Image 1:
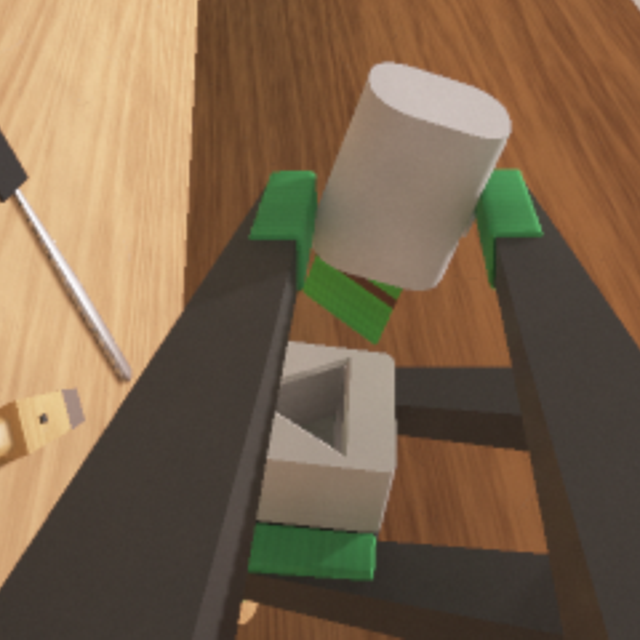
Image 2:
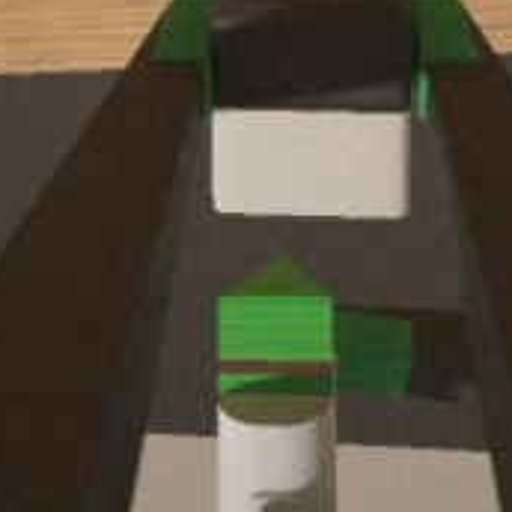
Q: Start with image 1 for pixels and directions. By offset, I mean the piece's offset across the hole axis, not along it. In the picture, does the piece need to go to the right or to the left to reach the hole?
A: It needs to go to the left.
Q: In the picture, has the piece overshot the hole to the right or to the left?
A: It has overshot to the right.
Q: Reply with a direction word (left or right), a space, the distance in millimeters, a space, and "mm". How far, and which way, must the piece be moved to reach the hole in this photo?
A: left 3.7 mm
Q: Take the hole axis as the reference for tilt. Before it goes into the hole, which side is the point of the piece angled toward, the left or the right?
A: It's angled toward the left.
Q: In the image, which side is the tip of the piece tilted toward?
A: Left
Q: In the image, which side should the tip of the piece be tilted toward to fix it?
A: Right
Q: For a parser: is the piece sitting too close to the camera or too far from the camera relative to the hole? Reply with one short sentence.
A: It is too far from the camera.
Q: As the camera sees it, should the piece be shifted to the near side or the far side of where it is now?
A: the near side
